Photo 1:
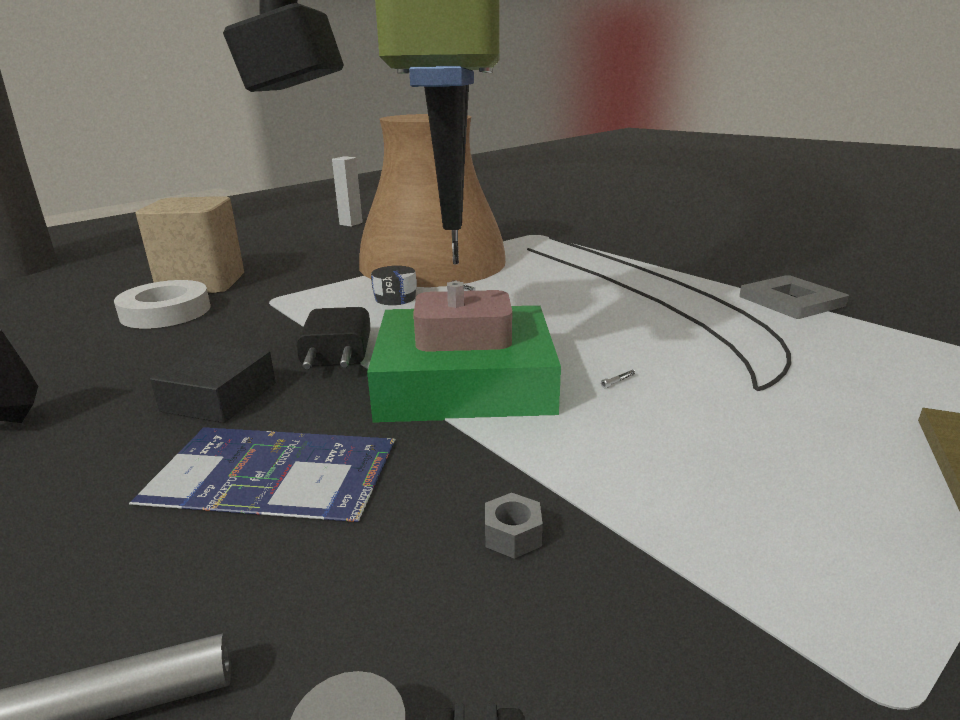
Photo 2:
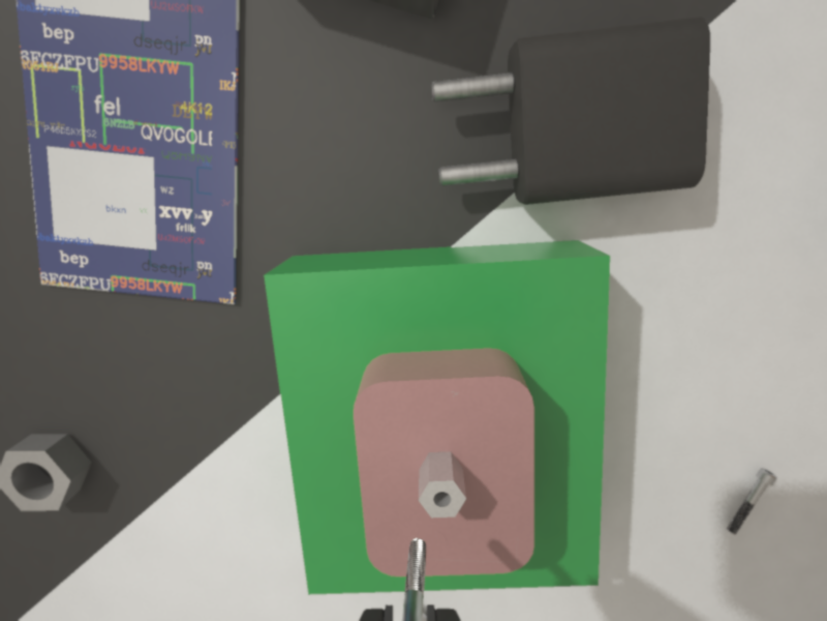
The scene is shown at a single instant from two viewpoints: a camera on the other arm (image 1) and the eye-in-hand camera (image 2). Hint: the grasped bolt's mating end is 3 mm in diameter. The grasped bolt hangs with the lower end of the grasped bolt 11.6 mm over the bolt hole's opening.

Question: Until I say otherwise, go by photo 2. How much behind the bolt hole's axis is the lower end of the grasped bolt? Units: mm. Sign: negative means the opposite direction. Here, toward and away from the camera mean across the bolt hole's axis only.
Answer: 0.8

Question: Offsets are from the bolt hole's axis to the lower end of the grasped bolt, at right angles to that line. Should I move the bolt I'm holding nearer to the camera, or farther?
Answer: I should move it nearer.

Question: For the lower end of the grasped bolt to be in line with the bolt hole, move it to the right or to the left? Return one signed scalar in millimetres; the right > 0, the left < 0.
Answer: 4.4

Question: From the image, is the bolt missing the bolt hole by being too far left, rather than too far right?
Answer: Yes

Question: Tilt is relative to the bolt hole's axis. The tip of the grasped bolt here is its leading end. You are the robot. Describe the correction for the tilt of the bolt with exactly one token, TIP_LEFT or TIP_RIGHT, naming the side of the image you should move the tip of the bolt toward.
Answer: TIP_LEFT

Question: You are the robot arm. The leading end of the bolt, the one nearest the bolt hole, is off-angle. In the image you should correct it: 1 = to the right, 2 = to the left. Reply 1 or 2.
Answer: 2
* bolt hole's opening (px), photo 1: (455, 284)
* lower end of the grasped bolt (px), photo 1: (455, 263)
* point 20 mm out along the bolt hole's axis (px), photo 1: (453, 243)
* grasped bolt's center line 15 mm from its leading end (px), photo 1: (454, 232)
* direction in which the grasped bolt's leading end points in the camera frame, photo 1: [0.02, 0.88, 0.48]
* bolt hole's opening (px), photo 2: (442, 499)
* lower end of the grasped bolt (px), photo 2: (418, 545)
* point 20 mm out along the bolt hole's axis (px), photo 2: (445, 578)
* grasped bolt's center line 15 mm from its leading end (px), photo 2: (412, 618)
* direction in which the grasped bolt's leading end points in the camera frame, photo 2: [0.06, -0.26, 0.96]
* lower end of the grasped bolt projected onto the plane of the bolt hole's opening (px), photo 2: (419, 503)
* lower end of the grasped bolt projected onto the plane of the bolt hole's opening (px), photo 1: (456, 287)
